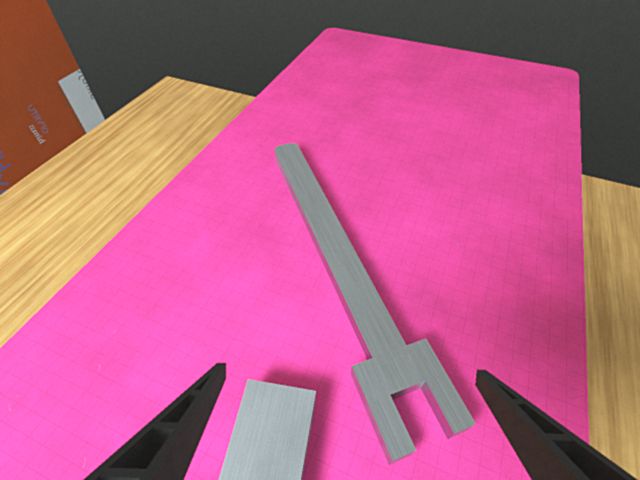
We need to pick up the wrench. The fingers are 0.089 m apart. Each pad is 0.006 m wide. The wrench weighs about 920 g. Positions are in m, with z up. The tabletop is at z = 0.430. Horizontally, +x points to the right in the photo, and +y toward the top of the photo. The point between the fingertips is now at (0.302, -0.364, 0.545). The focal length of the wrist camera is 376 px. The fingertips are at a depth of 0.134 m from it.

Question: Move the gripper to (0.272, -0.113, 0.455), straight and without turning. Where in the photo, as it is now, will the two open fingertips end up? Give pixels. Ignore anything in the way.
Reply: (255, 148) and (346, 149)

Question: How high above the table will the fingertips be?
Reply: 0.025 m

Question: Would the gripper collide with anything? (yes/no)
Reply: no

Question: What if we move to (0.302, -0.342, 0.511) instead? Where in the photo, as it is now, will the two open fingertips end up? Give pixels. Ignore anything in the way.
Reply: (247, 351) and (439, 356)

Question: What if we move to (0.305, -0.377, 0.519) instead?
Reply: (242, 428) and (472, 434)

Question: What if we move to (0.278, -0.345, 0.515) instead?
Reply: (192, 352) and (389, 357)

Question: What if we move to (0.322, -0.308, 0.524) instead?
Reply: (292, 275) and (472, 279)
